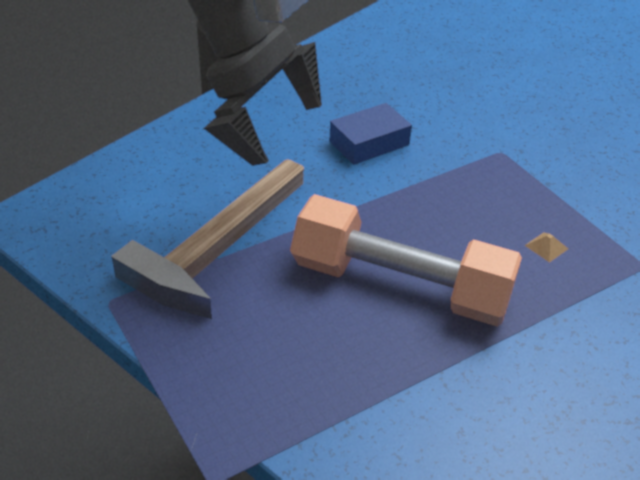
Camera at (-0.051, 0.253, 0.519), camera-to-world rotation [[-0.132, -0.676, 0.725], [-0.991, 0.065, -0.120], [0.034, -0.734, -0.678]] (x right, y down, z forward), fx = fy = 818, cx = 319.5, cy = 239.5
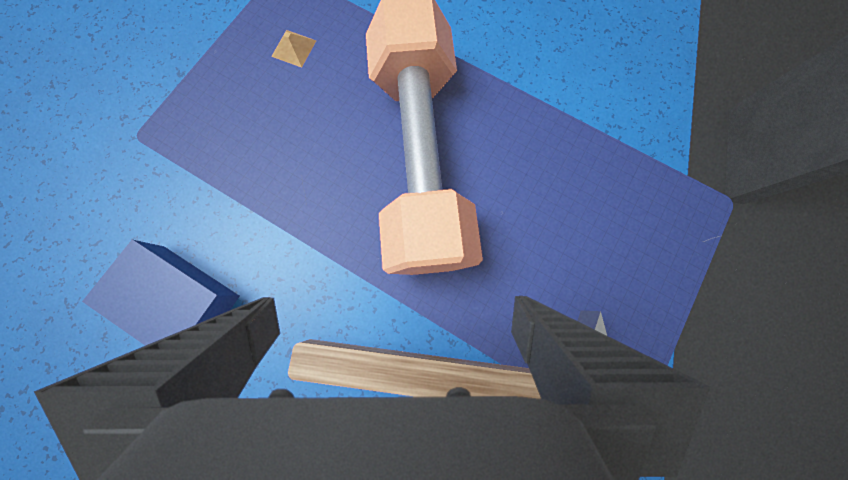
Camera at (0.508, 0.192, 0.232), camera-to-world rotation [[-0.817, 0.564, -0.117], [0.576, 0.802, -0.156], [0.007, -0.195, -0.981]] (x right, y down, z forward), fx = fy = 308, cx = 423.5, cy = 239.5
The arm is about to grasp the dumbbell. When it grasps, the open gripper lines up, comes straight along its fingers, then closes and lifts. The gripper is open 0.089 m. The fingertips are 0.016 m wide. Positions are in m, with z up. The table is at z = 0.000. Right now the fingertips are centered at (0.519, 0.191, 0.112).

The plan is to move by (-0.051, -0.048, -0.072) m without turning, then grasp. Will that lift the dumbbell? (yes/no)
no

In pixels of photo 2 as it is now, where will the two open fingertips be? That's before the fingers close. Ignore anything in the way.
(360, 201) and (496, 200)

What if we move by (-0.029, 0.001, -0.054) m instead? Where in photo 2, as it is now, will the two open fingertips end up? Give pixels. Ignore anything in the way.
(368, 280) and (526, 280)

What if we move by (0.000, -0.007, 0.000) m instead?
(269, 301) and (502, 300)

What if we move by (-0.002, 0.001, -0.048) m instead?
(323, 310) and (491, 309)

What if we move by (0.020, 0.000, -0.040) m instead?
(279, 335) and (457, 334)

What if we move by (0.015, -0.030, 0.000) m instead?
(205, 274) and (435, 273)

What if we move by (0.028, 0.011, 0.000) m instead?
(226, 387) and (472, 385)

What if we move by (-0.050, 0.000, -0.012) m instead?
(390, 246) and (593, 245)

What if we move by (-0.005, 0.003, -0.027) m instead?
(317, 312) and (509, 311)
